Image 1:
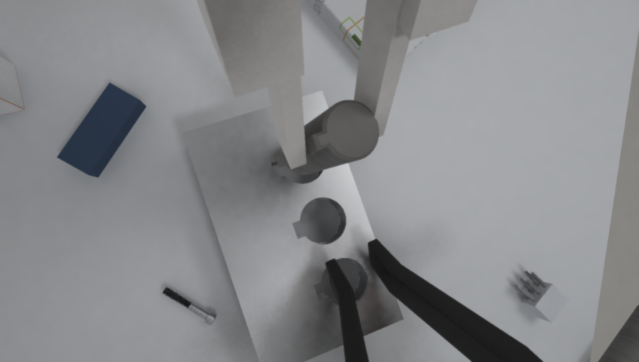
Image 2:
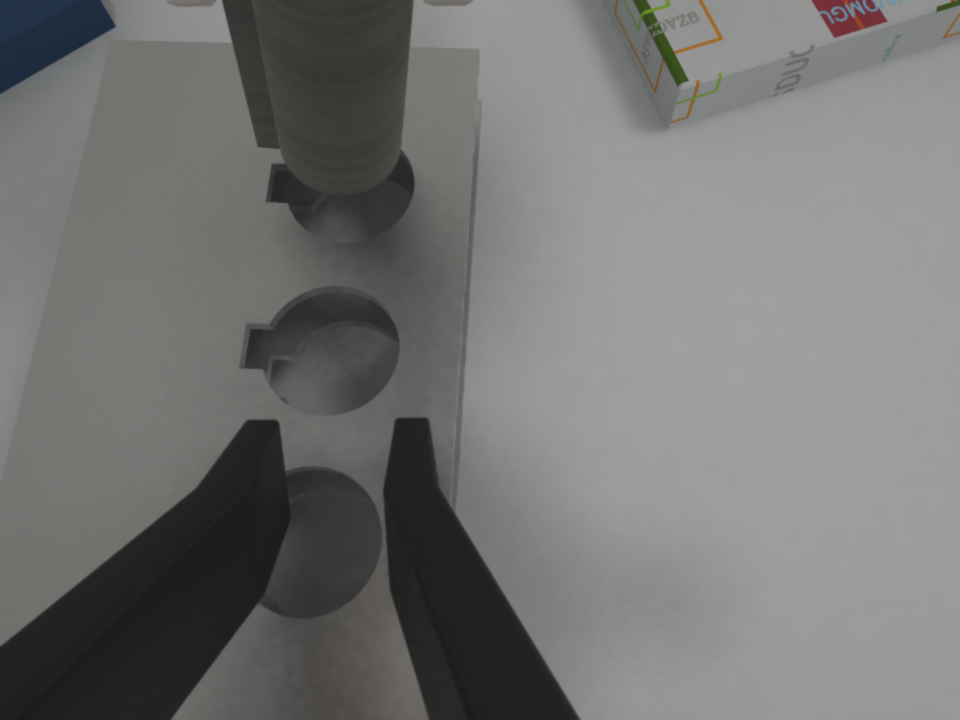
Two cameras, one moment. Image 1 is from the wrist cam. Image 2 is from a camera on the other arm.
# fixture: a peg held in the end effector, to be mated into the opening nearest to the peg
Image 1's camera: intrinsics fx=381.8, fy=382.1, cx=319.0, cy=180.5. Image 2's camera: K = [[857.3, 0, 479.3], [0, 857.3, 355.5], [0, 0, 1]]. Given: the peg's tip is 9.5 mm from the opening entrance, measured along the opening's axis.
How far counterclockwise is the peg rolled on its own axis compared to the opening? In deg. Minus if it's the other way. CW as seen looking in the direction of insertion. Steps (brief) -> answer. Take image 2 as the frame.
Across its leading end, its midline runs from [276, 137] to [404, 148]
Matched to the opening, that would run from [276, 135] to [404, 150]
So it's rolled about 2° counterclockwise
Answer: 2
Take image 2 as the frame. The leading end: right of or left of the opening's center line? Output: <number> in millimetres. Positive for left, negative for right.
-0.6
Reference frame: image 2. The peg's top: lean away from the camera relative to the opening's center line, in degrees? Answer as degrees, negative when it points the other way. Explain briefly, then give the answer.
Leading end at [340, 143]
30 mm back along its center line: [334, 26]
If it were straight, that would be at [298, 5]
The difference has a component of 26.6 px closer to the camera
At about 6.26 px/mm, that's 26.6 / 6.26 = 4.2 mm
Its top leans asin(4.2 / 30) = 8° that way, so its leading end points farther from the camera
Answer: -8
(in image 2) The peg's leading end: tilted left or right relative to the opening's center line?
Left
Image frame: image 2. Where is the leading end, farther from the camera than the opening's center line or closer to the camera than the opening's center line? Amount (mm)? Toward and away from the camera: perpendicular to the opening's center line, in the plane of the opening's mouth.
Farther, 1.8 mm
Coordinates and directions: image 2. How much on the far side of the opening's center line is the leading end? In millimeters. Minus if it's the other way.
1.8
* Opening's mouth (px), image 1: [302, 160]
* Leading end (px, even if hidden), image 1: [302, 153]
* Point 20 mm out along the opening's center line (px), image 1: [306, 153]
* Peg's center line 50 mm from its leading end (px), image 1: [346, 132]
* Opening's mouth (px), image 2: [350, 185]
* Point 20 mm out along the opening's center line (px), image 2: [327, 112]
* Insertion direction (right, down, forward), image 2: [0.03, 0.35, 0.94]
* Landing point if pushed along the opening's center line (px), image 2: [350, 175]
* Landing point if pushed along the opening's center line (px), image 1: [300, 156]
